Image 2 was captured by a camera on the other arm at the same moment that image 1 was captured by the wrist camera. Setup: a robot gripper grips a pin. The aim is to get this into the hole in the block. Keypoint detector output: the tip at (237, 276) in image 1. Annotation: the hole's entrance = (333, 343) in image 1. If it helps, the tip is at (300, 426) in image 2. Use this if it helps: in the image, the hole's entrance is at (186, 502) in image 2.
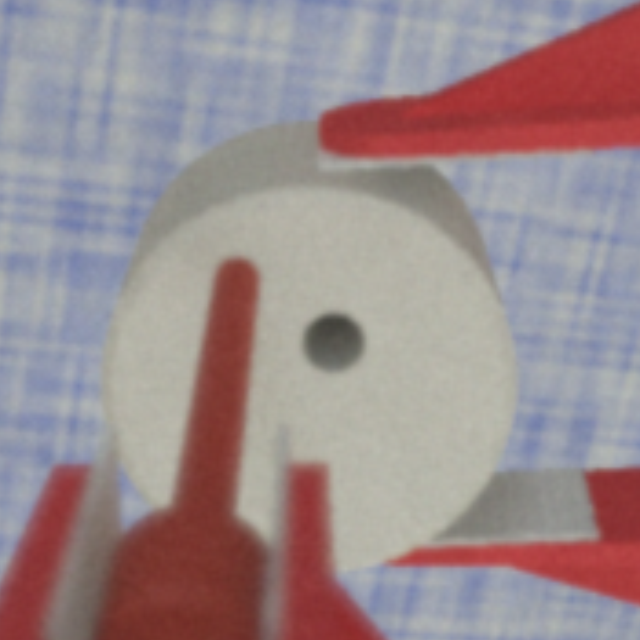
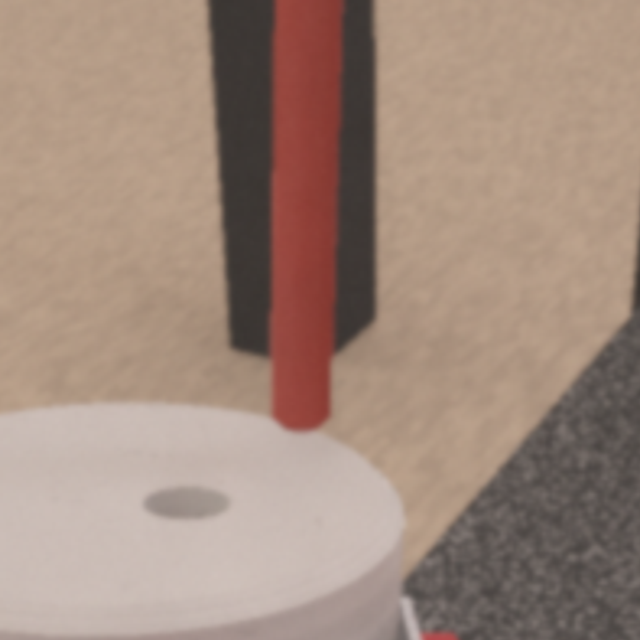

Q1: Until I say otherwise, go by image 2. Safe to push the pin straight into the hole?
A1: Not yet. Move the pin 7.7 mm left and 8.2 mm towards the camera. Then slide it straight in.
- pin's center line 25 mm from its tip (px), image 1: (222, 380)
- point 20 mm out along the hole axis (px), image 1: (335, 429)
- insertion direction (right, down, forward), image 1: [0.01, -0.38, 0.93]
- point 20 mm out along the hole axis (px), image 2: (183, 196)
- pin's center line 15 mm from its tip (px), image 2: (304, 210)
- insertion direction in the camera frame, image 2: [0.00, 0.91, 0.40]
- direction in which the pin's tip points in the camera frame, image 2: [0.00, 0.91, 0.40]
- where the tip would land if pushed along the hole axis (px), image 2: (299, 460)
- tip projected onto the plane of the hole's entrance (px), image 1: (238, 268)
